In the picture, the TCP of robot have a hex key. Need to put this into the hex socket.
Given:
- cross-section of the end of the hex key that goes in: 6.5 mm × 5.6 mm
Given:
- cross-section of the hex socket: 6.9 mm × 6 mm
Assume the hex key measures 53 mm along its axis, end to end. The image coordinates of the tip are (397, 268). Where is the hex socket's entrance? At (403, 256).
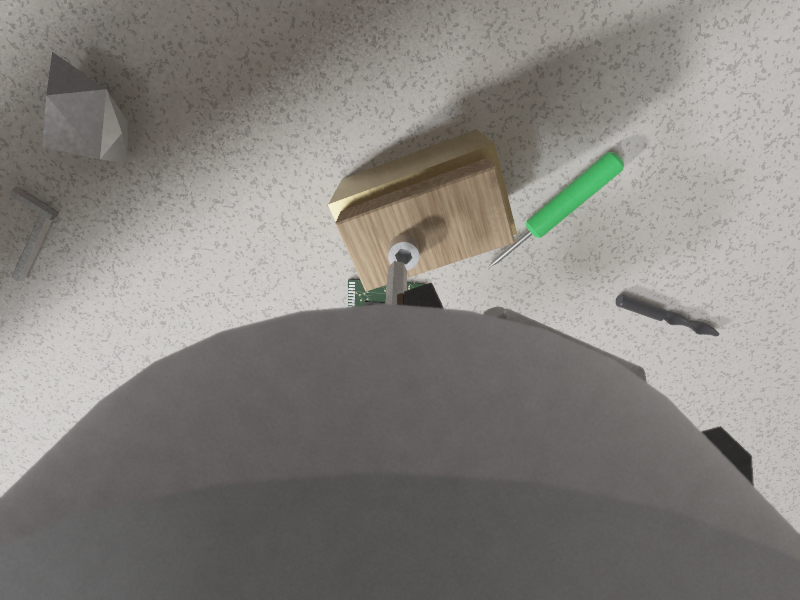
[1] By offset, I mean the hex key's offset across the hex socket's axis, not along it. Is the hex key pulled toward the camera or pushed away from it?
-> pulled
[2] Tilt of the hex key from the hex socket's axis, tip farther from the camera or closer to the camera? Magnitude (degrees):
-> Closer, 7 deg
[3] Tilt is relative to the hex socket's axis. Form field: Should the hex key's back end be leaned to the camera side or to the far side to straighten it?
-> The back end should be leaned 7° to the camera side.
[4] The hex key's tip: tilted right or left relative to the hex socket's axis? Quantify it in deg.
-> Right, 1 deg
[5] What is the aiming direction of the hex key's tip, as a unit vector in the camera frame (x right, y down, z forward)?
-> [0.01, -0.57, 0.82]
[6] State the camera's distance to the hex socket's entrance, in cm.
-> 16.9 cm
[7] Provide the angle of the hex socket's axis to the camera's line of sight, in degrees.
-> 22 deg
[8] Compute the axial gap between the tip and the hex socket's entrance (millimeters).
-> 18.8 mm
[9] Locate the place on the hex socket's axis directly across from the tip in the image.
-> (404, 277)
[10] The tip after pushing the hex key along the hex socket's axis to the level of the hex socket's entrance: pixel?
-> (397, 248)
